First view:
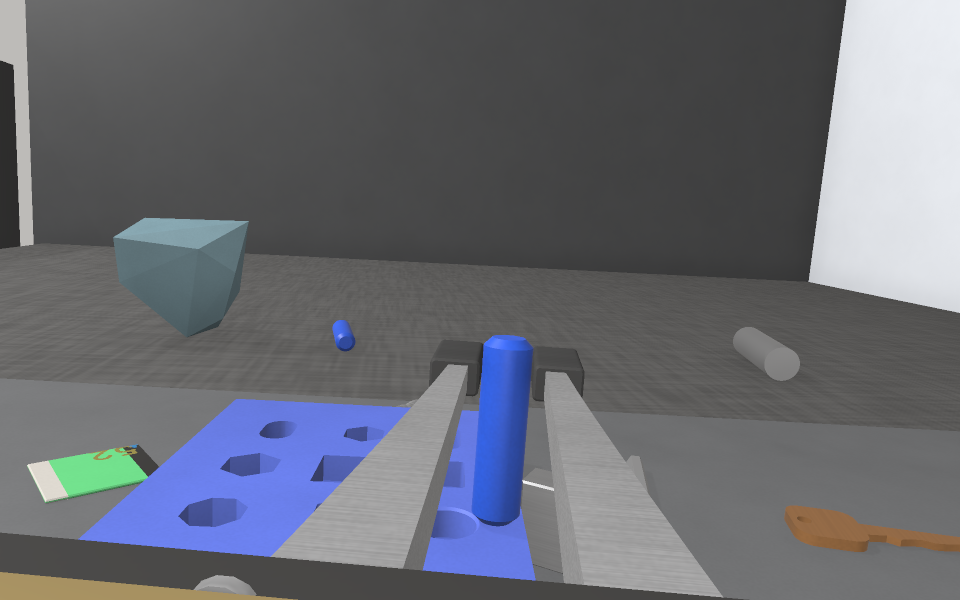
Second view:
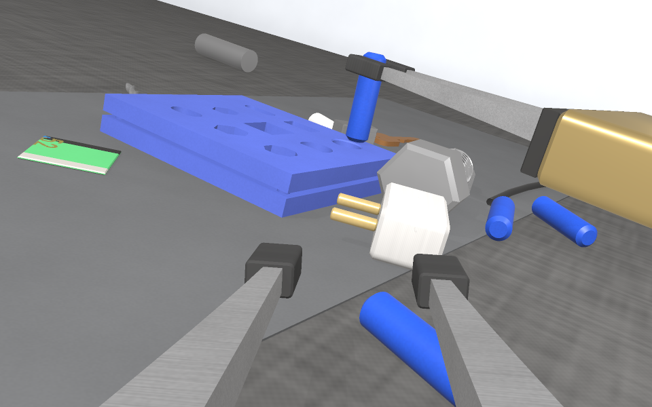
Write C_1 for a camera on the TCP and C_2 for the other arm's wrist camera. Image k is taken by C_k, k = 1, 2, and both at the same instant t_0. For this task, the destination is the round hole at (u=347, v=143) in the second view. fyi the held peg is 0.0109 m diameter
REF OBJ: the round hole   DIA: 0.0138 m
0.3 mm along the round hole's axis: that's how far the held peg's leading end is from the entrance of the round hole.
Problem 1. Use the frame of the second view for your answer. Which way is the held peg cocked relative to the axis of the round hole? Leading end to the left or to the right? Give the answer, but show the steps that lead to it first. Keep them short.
Leading end at x=355, y=140
30 mm back along its center line: x=370, y=78
If it were straight, that would be at x=372, y=78
The difference has a component of 2.2 px to the left
At about 2.16 px/mm, that's 2.2 / 2.16 = 1.0 mm
Its top leans asin(1.0 / 30) = 2° that way, so its leading end points to the right
=> Right
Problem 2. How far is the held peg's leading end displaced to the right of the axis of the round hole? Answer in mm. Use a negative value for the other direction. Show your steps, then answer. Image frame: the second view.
Leading end at x=355, y=140, round hole at x=347, y=143
Gap along the axis ≈ 0.3 mm
Pushed straight in, it lands at x=355, y=141
Its miss has a component of 7.8 px to the right
Scale that way ≈ 2.14 px/mm
Offset = 7.8 / 2.14 = 3.6 mm
=> 3.6
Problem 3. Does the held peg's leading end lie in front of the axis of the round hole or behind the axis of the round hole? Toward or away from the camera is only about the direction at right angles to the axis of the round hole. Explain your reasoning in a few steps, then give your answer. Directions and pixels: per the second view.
The second view: leading end at x=355, y=140, round hole at x=347, y=143
The first view: leading end at x=494, y=519, round hole at x=445, y=522
Let g be the gap along the axis, d the offset away from the second view's camera, and s the offset to the right in the second view
s ≈ 3.6 mm
In the second view it looks 2.5 mm out along the axis: 0.98 g + 0.21 d = 2.5
In the first view it looks 11.0 mm across the axis (right is positive): 0.87 d + 0.49 s = 11.0
Solving: g = 0.3 mm, d = 10.6 mm
=> Behind
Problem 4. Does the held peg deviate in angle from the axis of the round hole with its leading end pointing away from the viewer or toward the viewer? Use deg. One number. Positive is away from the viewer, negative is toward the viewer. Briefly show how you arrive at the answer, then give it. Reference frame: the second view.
If it were straight, the held peg would be seen about 79° from end-on
It's seen about 80° from end-on
Its top leans 80 - 79 = 1° away from the viewer, so its leading end points toward the viewer
=> -1
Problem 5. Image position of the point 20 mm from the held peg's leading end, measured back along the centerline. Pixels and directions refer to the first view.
x=501, y=432
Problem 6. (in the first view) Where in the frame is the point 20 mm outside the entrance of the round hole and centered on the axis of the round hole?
x=450, y=435
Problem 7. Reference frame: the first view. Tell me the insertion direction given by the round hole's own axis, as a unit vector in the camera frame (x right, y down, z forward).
[-0.06, 0.99, 0.14]
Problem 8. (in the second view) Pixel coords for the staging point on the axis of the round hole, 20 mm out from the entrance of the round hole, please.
x=358, y=101
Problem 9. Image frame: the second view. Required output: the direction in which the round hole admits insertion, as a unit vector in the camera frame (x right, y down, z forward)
[-0.24, 0.92, 0.30]
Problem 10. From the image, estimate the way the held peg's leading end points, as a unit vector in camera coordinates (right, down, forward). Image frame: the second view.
[-0.21, 0.94, 0.27]
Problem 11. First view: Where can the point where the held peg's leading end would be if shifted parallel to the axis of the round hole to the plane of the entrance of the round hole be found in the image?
x=494, y=520
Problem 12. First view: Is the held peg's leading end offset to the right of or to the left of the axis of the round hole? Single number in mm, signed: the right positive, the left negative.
10.9
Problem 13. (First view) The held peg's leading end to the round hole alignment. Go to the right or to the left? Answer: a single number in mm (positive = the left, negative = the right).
10.9
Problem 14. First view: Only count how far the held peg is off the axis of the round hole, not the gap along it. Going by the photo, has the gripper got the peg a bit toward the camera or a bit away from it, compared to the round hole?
A bit away from the camera, 2.4 mm.
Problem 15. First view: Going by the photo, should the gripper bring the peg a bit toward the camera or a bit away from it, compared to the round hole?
A bit toward the camera, 2.4 mm.
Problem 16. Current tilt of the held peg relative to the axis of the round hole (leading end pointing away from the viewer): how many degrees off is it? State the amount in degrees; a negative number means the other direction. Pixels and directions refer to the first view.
-3
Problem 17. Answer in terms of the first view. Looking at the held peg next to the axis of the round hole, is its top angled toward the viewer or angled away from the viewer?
Away
